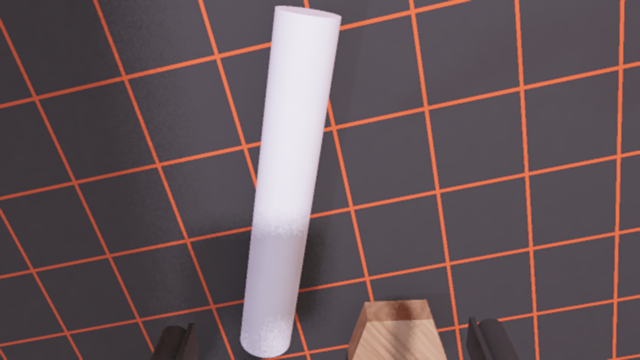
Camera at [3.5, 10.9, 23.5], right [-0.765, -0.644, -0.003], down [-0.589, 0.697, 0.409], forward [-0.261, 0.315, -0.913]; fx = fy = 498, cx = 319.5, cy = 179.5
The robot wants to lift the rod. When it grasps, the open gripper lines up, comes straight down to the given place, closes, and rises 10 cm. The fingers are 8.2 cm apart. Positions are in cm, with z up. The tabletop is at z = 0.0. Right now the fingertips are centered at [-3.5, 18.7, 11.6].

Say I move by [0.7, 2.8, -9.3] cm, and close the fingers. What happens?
It slips out of the fingers as they lift.
